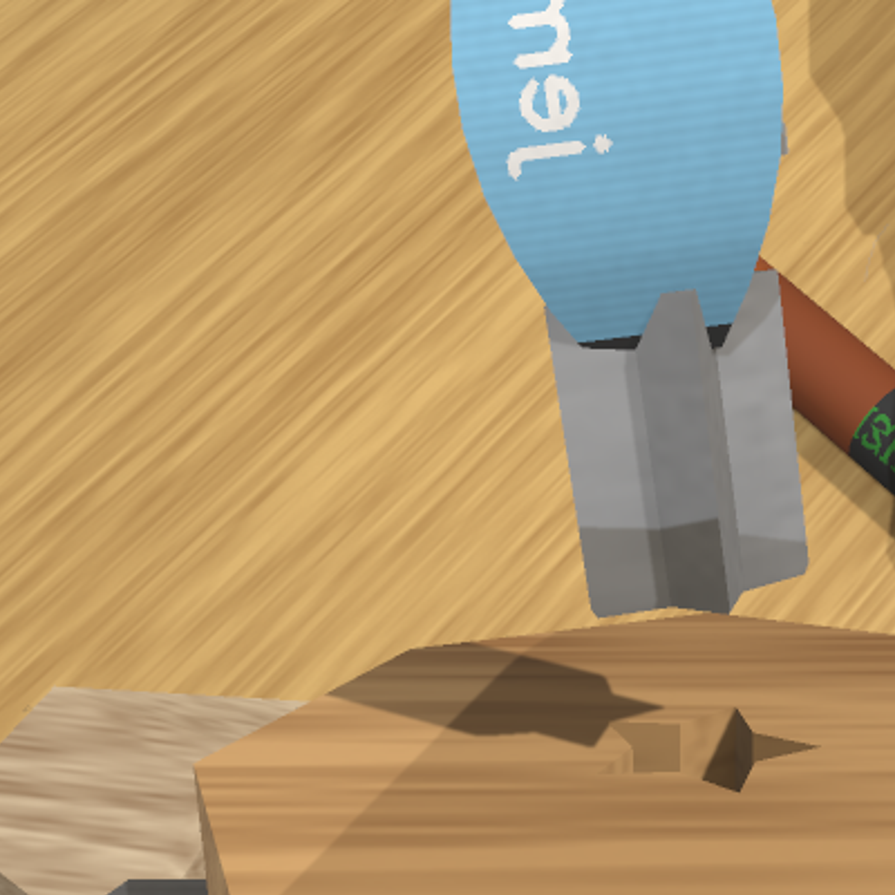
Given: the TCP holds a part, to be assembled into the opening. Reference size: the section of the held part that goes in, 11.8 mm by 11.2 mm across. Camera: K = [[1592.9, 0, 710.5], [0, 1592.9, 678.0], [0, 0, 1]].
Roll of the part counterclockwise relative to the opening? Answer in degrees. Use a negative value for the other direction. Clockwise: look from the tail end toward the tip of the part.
1
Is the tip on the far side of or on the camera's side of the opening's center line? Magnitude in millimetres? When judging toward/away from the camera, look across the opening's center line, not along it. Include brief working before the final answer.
Tip at (691, 588), opening at (699, 746)
Gap along the axis ≈ 8.9 mm
Pushed straight in, it lands at (692, 747)
Its miss has a component of 1.0 px towards the camera
Scale that way ≈ 6.89 px/mm
Offset = 1.0 / 6.89 = 0.1 mm
Answer: 0.1 mm to the camera's side
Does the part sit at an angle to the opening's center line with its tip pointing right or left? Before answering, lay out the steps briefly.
Tip at (691, 588)
20 mm back along its center line: (639, 189)
If it were straight, that would be at (690, 186)
The difference has a component of 51.3 px left
At about 20.87 px/mm, that's 51.3 / 20.87 = 2.5 mm
Its tail end leans asin(2.5 / 20) = 7° that way, so its tip points right
Answer: Right
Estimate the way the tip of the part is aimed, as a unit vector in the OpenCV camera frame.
[0.12, 0.94, 0.32]
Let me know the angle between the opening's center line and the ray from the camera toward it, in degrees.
68
